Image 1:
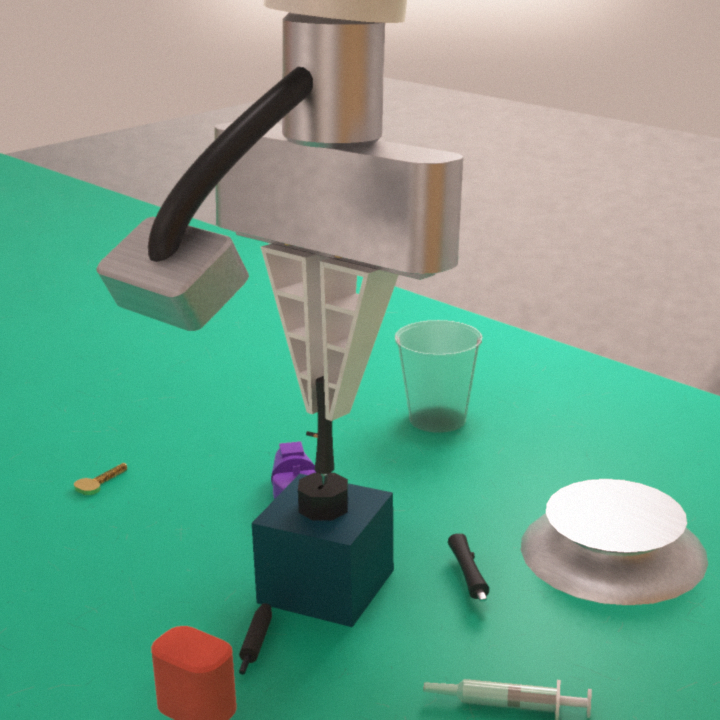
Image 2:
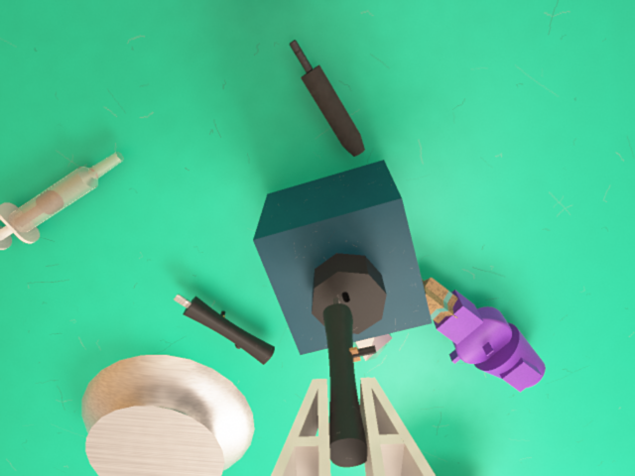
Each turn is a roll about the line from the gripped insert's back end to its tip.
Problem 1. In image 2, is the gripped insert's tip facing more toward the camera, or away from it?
away
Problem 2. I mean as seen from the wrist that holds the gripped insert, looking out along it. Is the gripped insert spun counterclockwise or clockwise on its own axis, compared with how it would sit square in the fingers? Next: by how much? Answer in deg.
14° counterclockwise
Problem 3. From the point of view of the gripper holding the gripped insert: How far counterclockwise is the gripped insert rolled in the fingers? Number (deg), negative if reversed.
14
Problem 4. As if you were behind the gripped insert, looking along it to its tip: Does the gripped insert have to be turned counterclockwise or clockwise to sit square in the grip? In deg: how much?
14° clockwise
